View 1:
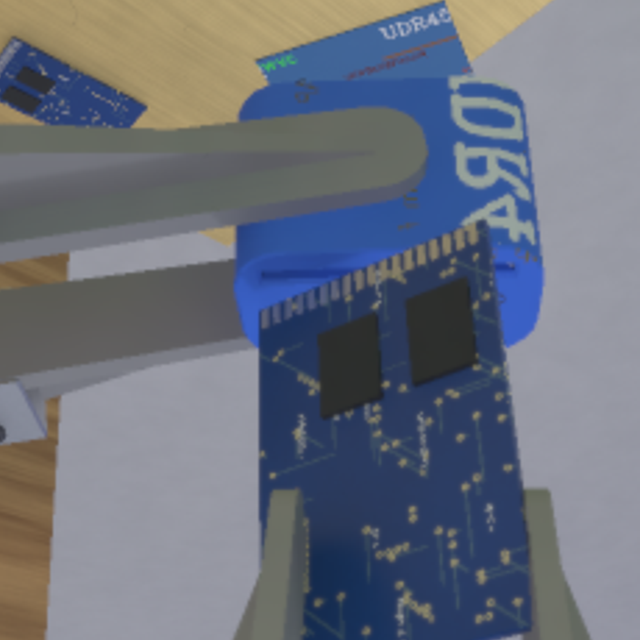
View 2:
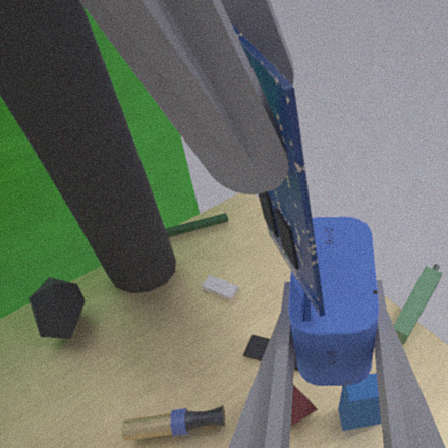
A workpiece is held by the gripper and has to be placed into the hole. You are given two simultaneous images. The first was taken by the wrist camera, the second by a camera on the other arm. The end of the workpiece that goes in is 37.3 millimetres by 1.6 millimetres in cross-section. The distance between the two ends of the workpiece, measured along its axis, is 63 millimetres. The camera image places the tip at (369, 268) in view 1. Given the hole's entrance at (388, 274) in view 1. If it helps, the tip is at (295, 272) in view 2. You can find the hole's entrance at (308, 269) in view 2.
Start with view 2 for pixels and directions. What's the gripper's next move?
Tilt the workpiece's back end 3° to the right, pivoting on its tip. Twist it 27° clockwise, as seen from its back end. Move the workpiece 4 mm to the right and 2 mm further from the camera. Then push it straight in.
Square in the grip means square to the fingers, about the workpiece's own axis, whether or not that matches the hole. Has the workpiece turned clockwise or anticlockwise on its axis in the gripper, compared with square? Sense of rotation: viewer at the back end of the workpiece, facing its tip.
anticlockwise
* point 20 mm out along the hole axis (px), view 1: (393, 386)
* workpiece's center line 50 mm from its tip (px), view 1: (388, 570)
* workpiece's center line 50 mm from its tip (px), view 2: (262, 113)
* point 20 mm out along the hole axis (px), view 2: (303, 221)
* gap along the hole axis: 2 mm
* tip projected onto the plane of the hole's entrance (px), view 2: (295, 276)
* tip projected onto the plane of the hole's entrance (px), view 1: (369, 258)
